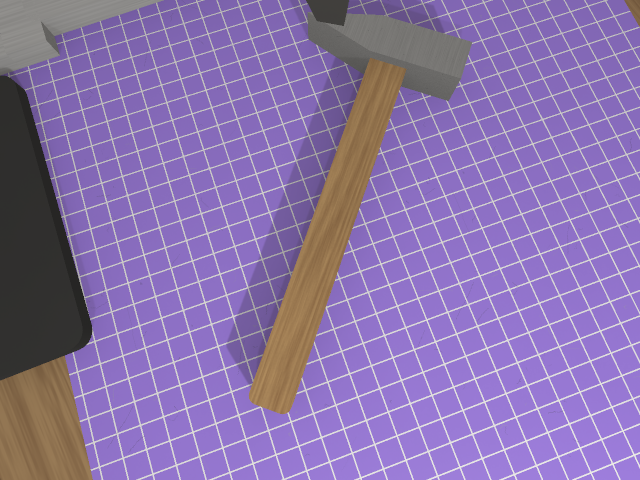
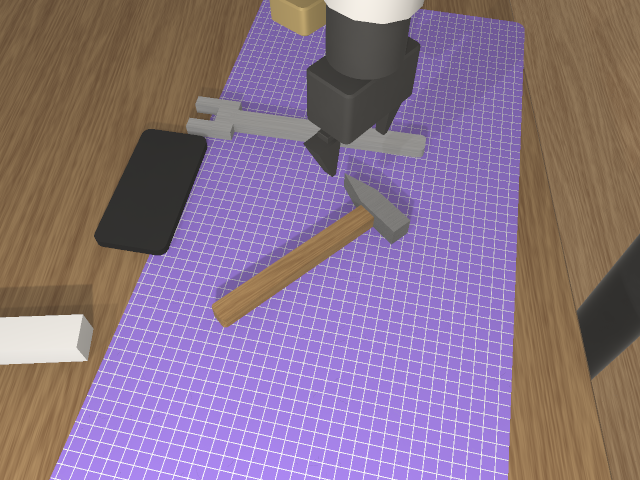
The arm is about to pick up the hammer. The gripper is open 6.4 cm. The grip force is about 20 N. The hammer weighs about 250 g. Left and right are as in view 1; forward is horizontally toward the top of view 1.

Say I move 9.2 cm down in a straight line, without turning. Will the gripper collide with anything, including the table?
Yes
